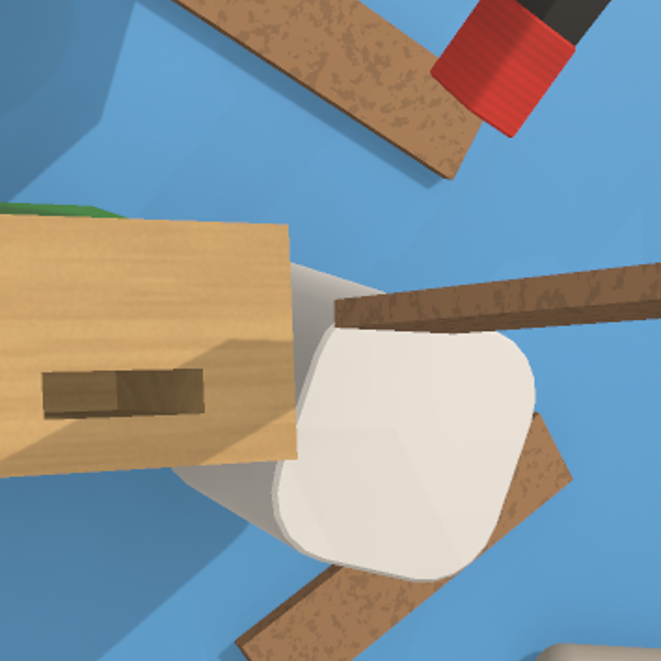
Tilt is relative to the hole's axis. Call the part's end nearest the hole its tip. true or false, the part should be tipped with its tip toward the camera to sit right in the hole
false
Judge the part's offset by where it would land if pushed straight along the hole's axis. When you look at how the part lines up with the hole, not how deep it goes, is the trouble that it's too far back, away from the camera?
Yes
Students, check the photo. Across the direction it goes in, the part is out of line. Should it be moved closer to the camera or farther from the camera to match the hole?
Closer
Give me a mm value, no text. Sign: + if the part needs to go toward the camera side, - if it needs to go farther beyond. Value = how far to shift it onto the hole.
33.2
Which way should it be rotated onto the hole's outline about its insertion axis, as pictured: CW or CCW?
CCW
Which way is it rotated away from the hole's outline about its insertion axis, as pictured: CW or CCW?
CW
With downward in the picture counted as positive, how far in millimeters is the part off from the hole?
-9.1 mm
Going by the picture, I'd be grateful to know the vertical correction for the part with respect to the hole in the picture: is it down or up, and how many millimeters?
Down, 9.1 mm
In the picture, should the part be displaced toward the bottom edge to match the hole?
Yes
